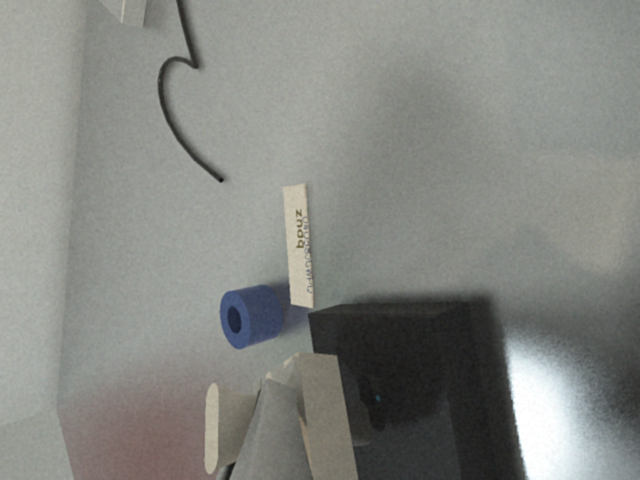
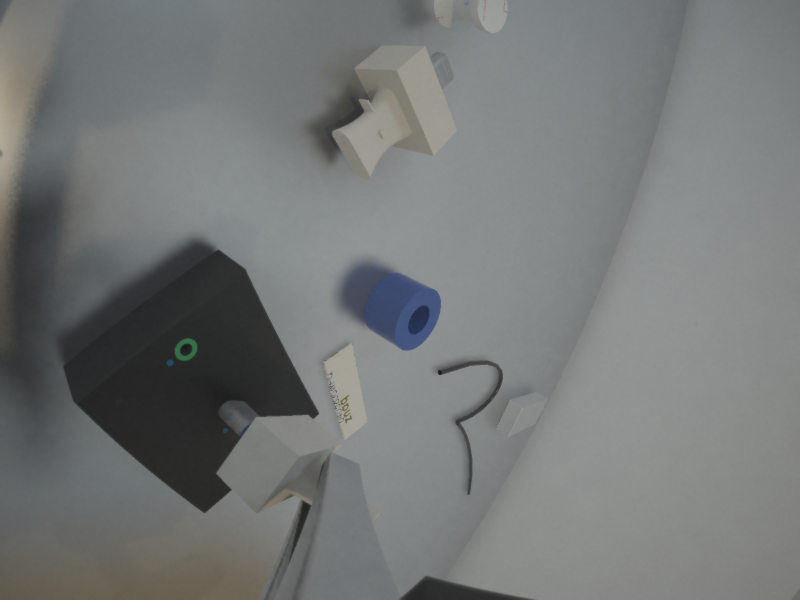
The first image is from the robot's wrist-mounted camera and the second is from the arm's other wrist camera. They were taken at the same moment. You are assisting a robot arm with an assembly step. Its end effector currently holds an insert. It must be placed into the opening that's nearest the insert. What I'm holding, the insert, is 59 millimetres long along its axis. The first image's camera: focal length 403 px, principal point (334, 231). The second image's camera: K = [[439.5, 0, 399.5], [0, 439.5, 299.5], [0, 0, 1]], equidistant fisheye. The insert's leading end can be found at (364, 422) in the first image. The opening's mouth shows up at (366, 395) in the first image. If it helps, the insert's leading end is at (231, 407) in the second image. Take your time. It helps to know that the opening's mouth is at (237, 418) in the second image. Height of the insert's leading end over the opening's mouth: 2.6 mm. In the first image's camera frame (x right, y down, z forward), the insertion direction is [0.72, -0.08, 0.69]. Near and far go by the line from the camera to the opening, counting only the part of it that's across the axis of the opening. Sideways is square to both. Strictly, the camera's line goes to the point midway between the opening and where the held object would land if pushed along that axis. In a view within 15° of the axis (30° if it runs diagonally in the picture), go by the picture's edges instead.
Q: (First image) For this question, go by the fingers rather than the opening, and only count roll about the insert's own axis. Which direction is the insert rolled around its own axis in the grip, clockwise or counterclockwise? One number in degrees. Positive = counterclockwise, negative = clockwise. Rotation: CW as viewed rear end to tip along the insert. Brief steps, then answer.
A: Across its tip, its midline runs from (360, 403) to (368, 443)
Square in the fingers, that would run from (356, 407) to (373, 439)
So it's rolled about 23° clockwise
Final answer: -23
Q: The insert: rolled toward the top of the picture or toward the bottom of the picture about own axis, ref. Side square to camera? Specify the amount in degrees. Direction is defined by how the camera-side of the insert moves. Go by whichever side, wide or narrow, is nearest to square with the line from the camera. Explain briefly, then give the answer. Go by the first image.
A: Across its tip, its midline runs from (360, 403) to (368, 443)
Square to the camera, that would run from (363, 402) to (365, 444)
So it's rolled about 14° toward the top of the picture
Final answer: Up, 14°
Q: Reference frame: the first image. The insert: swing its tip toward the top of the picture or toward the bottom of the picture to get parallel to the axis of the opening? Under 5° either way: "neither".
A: Up
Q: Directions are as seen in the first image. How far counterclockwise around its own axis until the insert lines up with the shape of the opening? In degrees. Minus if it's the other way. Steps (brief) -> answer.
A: Across its tip, its midline runs from (360, 403) to (368, 443)
Matched to the opening, that would run from (366, 402) to (362, 443)
So it's rolled about 26° counterclockwise
Final answer: -26
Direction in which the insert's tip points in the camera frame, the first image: [0.79, 0.25, 0.56]
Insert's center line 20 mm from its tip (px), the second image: (273, 447)
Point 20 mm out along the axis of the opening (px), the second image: (268, 453)
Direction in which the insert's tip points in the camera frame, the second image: [-0.79, -0.56, 0.27]
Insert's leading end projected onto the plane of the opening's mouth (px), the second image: (227, 403)
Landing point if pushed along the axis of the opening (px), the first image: (369, 420)
